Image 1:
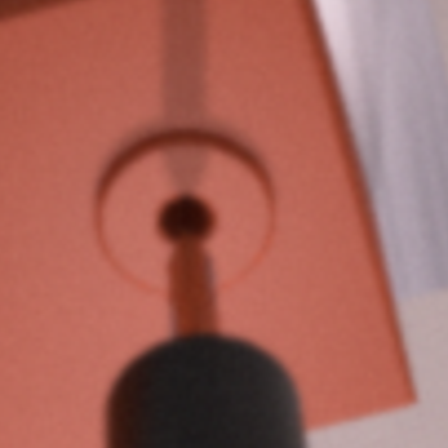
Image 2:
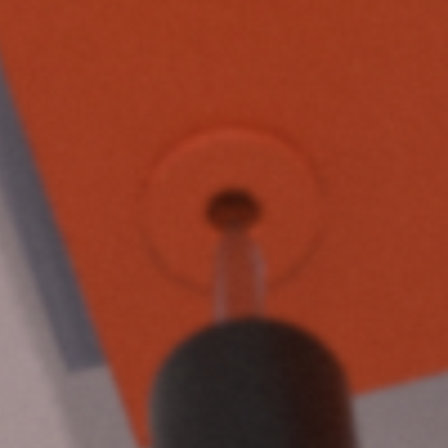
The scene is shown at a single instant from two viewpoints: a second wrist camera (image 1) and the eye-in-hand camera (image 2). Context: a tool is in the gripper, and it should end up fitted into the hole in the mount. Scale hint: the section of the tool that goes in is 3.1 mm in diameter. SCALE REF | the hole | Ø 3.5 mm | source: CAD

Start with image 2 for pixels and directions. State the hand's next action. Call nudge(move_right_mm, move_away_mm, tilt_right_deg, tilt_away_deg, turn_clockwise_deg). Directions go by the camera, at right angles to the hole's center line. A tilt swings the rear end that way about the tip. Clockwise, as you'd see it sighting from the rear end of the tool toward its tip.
nudge(0.0, 0.2, 0, 0, 0)

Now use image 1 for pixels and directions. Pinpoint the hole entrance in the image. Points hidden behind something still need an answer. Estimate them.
(185, 221)

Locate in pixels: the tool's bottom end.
(187, 231)

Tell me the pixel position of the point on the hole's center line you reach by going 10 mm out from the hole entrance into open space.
(192, 295)

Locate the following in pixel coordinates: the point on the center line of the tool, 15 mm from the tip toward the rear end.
(197, 347)

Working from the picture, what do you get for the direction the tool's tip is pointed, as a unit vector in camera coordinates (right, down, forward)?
[-0.02, -0.50, 0.87]

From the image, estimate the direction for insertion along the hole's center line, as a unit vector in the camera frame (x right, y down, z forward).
[-0.02, -0.50, 0.87]

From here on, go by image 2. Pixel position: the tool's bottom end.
(233, 221)

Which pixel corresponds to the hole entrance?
(233, 215)

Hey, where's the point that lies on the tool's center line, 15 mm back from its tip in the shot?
(243, 335)

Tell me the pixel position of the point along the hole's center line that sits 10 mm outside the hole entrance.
(240, 289)

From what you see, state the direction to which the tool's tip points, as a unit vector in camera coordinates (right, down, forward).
[-0.02, -0.50, 0.87]

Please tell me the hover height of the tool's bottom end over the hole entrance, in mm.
1.1

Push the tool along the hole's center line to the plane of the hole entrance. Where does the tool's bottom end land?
(232, 213)

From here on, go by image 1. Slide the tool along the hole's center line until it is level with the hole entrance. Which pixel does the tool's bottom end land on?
(186, 223)
